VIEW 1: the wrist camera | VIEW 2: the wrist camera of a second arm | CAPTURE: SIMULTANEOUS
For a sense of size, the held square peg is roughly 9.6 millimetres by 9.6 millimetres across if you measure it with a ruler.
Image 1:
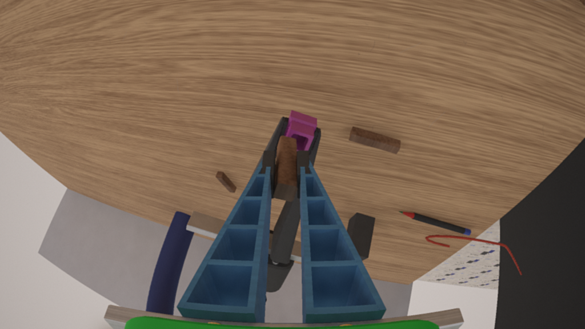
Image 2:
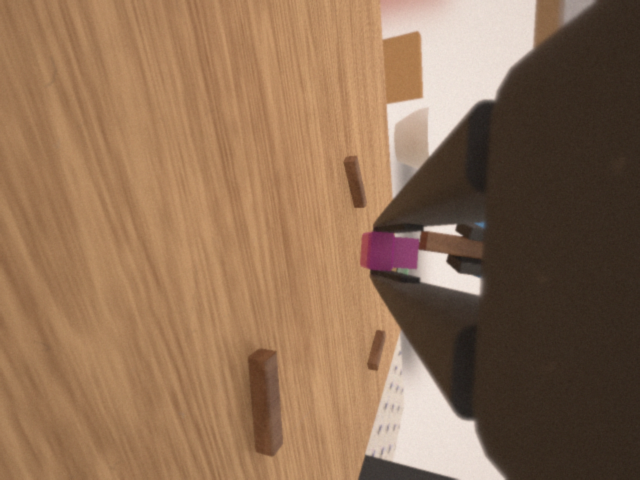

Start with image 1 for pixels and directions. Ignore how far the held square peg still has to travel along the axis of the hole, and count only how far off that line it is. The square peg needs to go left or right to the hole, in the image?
Right

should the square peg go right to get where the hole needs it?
yes

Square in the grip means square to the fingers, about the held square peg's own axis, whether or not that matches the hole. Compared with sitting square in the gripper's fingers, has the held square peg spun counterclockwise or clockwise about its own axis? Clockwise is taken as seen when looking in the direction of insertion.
clockwise

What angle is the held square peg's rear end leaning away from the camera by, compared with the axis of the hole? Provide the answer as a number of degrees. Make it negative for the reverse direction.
0.8

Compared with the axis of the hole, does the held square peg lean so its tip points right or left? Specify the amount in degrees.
3.8° left

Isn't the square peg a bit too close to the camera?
Yes

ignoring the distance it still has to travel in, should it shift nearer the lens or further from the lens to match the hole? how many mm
further from the lens, 1.1 mm
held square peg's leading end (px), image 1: (286, 144)
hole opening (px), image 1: (298, 142)
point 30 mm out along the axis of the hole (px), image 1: (295, 172)
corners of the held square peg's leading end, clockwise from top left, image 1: (280, 135), (297, 139), (292, 152), (276, 148)
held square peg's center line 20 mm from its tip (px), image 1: (286, 164)
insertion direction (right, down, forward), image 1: [0.06, -0.56, 0.83]
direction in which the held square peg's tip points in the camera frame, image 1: [0.00, -0.58, 0.82]
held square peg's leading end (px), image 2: (423, 240)
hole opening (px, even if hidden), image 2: (412, 253)
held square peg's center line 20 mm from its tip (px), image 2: (462, 246)
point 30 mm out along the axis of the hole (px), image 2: (471, 257)
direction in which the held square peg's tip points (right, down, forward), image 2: [-0.99, -0.14, -0.08]
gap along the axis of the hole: 4.7 mm
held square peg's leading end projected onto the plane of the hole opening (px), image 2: (413, 239)
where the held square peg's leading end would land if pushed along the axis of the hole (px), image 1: (287, 139)

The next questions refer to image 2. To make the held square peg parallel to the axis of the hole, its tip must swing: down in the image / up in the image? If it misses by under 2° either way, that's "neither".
down

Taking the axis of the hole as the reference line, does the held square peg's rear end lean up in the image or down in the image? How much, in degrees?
3.8° down
